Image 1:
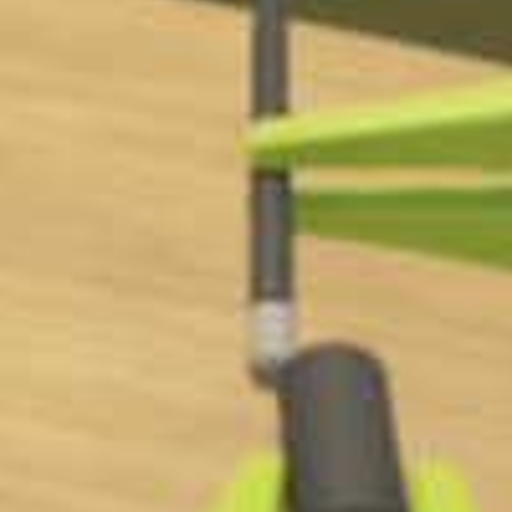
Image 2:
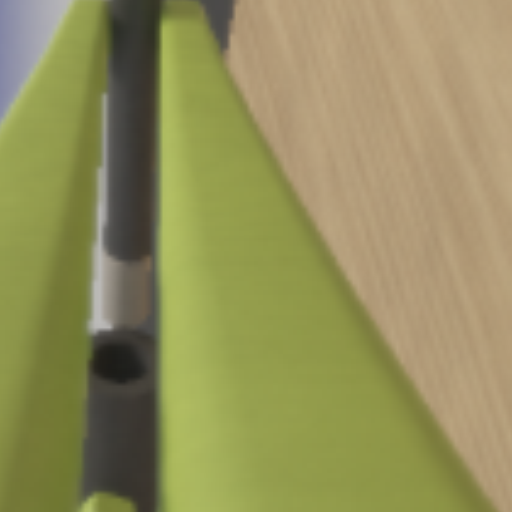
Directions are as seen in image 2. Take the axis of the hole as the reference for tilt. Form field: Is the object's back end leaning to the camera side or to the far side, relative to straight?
The back end leans 3° to the camera side.
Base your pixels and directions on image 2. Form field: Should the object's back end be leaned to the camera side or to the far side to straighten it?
The back end should be leaned 3° to the far side.
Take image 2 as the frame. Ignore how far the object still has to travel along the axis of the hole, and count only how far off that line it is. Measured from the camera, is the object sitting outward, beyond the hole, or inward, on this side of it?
Outward
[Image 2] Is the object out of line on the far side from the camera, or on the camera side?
On the far side from the camera, 8.4 mm.
